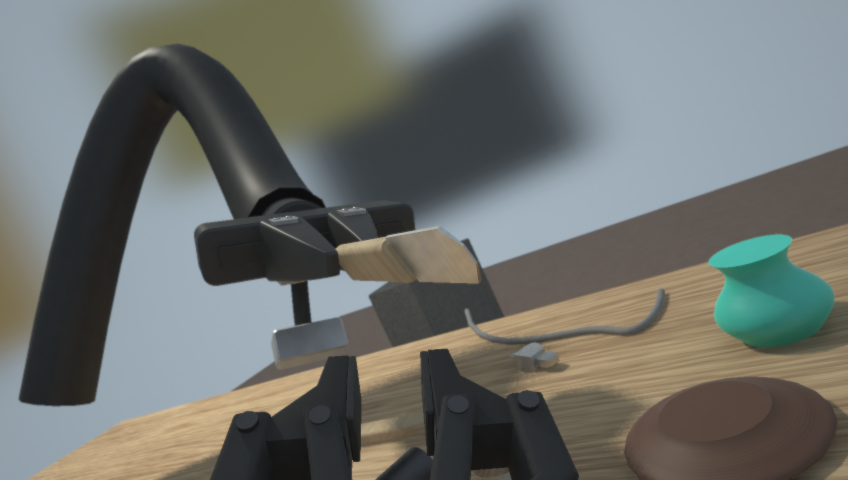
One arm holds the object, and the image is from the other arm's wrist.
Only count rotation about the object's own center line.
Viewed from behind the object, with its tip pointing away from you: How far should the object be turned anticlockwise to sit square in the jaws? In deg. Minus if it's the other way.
31
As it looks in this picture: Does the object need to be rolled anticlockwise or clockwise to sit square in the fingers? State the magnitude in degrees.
Clockwise, 31°
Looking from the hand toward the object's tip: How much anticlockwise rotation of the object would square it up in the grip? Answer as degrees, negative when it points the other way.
31
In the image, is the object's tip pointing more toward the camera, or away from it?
Toward
